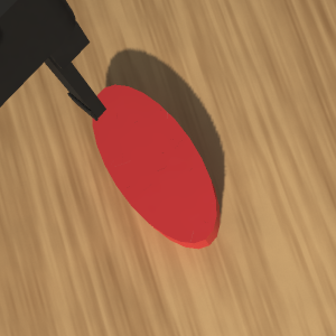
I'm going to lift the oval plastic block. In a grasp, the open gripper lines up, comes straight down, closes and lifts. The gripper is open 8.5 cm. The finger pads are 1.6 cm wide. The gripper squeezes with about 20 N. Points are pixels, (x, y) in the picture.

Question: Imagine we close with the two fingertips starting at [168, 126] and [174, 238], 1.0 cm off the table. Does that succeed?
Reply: No.
